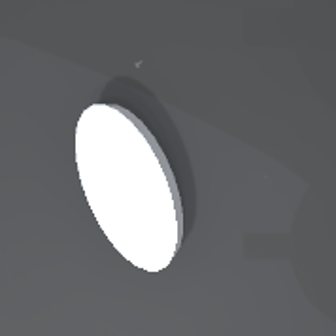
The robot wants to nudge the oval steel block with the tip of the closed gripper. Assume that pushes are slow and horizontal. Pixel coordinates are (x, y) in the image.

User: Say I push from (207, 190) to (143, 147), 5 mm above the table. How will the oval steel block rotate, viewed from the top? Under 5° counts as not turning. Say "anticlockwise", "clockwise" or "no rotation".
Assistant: anticlockwise
